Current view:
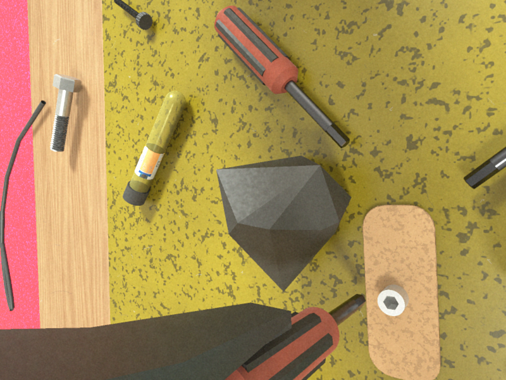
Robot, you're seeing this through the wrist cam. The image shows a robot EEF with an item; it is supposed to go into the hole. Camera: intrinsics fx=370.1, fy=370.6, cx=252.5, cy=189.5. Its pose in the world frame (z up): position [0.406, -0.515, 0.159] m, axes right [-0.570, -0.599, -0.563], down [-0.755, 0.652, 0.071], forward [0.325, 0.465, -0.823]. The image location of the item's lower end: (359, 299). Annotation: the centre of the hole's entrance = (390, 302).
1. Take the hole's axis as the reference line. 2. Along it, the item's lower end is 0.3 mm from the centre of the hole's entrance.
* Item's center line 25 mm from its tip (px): (336, 316)
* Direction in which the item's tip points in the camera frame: [0.57, 0.00, 0.82]
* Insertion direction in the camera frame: [0.56, -0.07, 0.82]
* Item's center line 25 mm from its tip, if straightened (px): (337, 321)
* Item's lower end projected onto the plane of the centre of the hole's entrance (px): (360, 299)
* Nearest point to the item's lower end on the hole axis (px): (390, 303)

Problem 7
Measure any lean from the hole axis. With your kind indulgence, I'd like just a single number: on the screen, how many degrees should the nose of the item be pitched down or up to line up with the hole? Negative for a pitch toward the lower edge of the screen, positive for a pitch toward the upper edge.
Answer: +4°

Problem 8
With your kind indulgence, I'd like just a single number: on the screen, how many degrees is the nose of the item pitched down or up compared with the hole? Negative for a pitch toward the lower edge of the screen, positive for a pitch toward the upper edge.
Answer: -4°

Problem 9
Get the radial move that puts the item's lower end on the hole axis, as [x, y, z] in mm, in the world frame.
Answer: [-7.5, -9.8, 0.0]

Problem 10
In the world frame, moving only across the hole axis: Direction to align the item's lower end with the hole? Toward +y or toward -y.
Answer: -y

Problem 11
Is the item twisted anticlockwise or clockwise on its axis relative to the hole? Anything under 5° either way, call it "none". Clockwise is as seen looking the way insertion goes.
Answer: none

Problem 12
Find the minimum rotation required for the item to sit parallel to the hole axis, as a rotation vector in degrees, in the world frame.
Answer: [-2, -3, 0]

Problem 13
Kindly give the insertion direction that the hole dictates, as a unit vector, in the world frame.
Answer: [0.00, 0.00, -1.00]

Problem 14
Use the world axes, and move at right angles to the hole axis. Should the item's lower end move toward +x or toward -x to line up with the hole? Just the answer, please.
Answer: -x
